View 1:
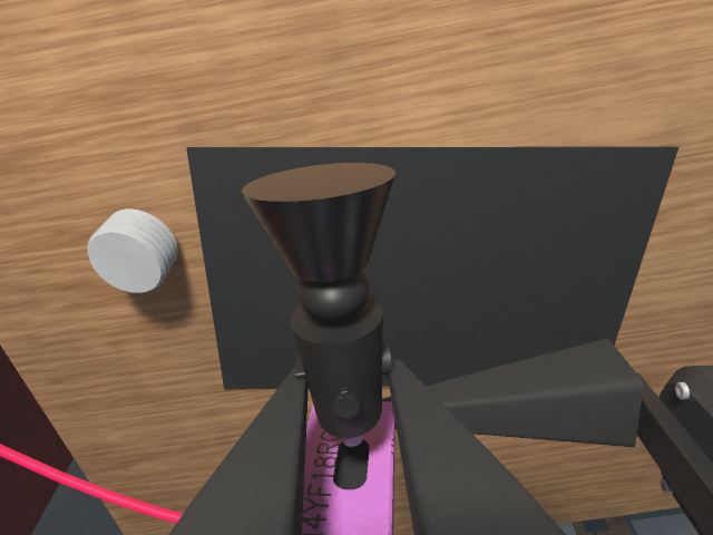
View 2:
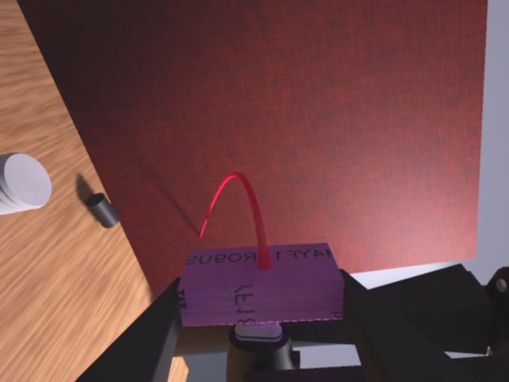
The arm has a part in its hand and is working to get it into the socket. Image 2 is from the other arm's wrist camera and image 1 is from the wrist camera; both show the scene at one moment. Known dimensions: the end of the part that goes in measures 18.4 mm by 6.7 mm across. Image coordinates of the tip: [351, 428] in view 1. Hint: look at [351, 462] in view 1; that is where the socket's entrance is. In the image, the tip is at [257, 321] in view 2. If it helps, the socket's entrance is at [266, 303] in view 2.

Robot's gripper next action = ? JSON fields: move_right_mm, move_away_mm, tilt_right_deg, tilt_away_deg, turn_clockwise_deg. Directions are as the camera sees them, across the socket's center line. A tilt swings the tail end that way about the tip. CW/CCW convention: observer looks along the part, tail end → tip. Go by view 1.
{"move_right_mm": -0.4, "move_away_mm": -3.5, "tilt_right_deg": 4, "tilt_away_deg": 0, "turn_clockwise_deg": 8}
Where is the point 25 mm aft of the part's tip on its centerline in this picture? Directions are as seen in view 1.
[341, 350]
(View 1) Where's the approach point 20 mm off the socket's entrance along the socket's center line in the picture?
[348, 400]
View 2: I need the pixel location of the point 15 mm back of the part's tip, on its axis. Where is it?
[259, 350]
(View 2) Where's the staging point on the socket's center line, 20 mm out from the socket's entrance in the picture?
[267, 345]
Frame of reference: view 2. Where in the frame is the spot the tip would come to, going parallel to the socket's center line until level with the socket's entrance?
[256, 303]
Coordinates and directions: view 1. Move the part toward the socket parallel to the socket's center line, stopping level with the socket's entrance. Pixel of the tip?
[353, 453]
